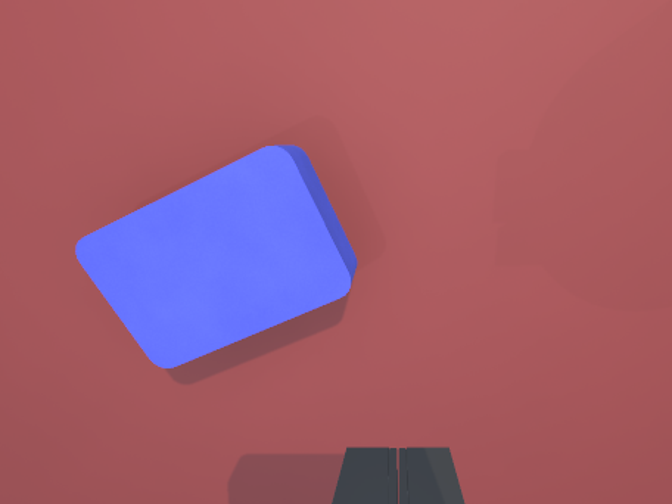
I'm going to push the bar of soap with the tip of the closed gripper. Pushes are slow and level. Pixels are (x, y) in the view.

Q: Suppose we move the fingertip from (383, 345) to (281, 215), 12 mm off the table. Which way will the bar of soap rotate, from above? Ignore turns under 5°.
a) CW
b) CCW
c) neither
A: b
